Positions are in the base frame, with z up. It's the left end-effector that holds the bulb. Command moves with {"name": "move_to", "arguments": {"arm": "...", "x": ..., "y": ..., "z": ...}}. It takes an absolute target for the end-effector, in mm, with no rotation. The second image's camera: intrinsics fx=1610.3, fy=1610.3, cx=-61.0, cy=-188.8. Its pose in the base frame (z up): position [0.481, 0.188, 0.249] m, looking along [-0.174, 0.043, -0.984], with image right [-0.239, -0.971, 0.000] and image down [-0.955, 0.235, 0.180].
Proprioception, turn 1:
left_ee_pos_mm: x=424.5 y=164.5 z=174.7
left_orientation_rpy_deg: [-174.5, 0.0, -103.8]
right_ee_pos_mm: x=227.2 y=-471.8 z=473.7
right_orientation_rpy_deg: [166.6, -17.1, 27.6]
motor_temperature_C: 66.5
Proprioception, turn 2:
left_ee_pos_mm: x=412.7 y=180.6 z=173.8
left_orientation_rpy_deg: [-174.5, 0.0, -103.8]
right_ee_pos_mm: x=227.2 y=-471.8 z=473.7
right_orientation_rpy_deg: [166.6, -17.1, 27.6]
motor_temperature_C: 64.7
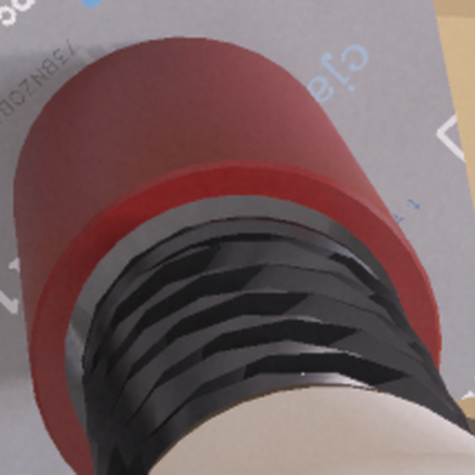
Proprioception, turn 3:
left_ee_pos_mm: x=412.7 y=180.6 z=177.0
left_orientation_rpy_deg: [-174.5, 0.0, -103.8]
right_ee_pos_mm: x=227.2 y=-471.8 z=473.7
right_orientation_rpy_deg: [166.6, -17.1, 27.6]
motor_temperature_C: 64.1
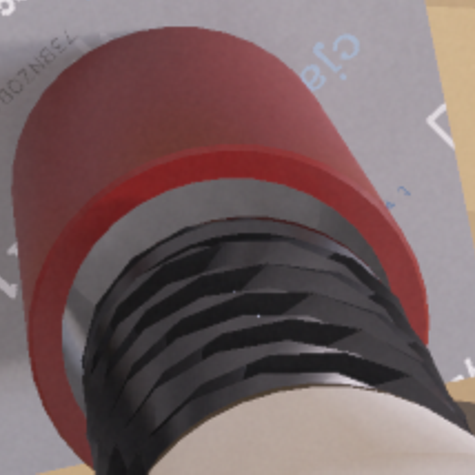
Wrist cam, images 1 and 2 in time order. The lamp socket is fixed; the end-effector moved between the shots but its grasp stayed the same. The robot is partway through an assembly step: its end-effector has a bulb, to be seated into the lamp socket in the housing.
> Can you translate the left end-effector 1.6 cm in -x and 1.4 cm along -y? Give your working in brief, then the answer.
Now at x=412.7 y=180.6 z=177.0
Move by x=-16.0 y=-14.0 z=0.0
x: 412.7 - 16.0 = 396.7
y: 180.6 - 14.0 = 166.6
z: 177.0 + 0.0 = 177.0
=> {"name": "move_to", "arguments": {"arm": "left", "x": 396.7, "y": 166.6, "z": 177.0}}
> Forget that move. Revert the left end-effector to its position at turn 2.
{"name": "move_to", "arguments": {"arm": "left", "x": 412.7, "y": 180.6, "z": 173.8}}
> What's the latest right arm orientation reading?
[166.6, -17.1, 27.6]
